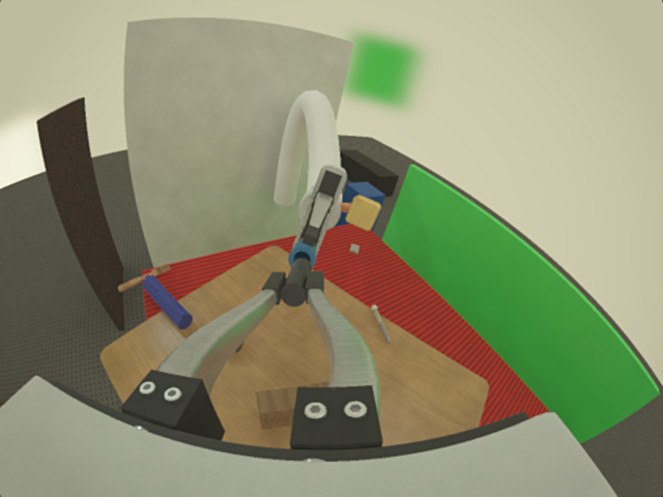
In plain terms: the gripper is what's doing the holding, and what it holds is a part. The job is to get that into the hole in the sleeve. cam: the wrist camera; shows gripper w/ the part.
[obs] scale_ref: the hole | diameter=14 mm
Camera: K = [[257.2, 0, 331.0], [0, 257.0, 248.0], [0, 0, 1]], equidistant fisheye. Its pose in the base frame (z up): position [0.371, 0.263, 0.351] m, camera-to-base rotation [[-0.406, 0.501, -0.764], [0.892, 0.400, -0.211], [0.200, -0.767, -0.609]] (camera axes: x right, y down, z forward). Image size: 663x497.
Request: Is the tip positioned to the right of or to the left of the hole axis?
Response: Right
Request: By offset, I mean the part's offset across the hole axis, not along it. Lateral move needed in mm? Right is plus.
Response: -2.0 mm
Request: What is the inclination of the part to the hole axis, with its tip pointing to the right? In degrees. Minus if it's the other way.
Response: 0.4
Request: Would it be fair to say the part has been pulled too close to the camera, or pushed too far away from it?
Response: pulled
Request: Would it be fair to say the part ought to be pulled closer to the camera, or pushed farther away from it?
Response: pushed
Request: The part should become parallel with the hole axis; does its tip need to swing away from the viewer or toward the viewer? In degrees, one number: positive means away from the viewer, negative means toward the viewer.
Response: 0.4
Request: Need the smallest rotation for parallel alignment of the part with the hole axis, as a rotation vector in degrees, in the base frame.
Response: [0, 0, 0]
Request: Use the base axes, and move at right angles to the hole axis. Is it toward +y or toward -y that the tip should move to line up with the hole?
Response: -y
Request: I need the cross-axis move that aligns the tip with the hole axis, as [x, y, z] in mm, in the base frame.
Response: [1.3, -1.8, -1.3]
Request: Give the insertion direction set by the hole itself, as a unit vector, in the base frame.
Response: [-0.86, -0.31, -0.41]
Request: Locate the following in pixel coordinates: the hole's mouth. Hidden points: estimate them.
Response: [301, 260]
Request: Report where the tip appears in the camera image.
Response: [302, 267]
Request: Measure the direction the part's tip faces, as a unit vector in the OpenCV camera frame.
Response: [-0.01, -0.25, 0.97]
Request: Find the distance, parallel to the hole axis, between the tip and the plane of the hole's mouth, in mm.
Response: Can't tell exactly at this size: probably 7 to 28 mm. A closer look would help.
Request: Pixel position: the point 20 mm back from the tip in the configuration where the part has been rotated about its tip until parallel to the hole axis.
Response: [299, 277]
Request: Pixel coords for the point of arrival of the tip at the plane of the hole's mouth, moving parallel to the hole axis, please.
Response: [304, 258]
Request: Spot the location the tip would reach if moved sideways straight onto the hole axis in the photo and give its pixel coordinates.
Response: [298, 268]
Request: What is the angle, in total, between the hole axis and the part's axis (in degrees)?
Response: 0.5°
